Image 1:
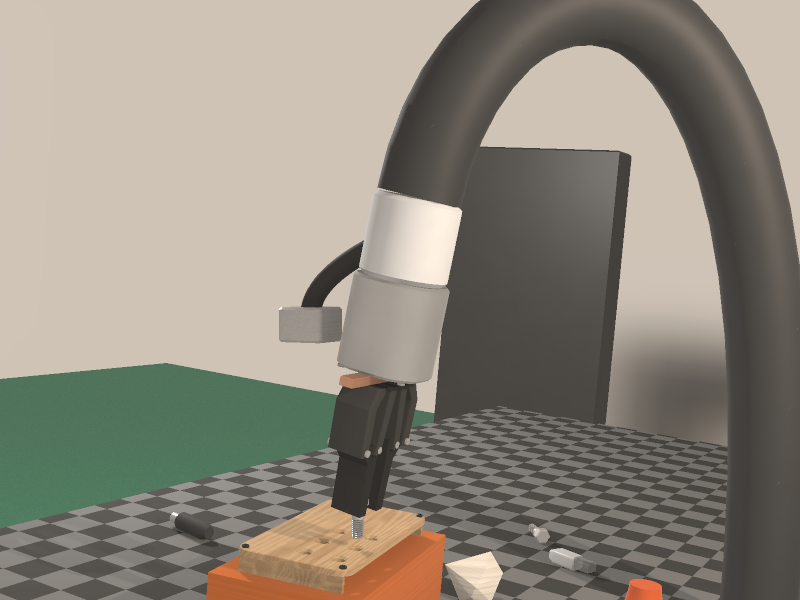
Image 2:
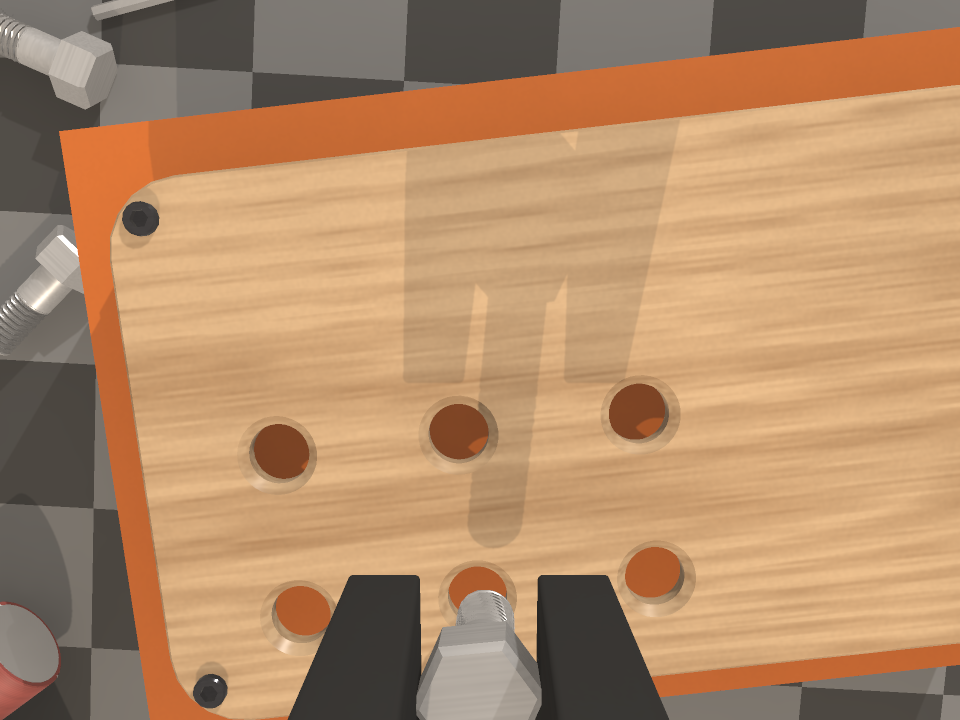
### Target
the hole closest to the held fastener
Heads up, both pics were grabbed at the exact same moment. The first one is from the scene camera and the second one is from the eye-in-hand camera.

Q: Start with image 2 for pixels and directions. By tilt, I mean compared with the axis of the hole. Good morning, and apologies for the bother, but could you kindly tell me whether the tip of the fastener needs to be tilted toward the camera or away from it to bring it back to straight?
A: Toward

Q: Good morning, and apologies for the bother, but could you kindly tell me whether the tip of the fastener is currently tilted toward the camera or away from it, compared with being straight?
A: Away

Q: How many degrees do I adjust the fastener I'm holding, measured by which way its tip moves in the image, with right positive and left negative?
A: -2°

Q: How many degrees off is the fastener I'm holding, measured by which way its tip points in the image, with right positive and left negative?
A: 2°

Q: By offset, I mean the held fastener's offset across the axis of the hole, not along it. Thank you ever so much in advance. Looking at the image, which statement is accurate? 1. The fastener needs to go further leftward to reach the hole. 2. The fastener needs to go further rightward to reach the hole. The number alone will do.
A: 1
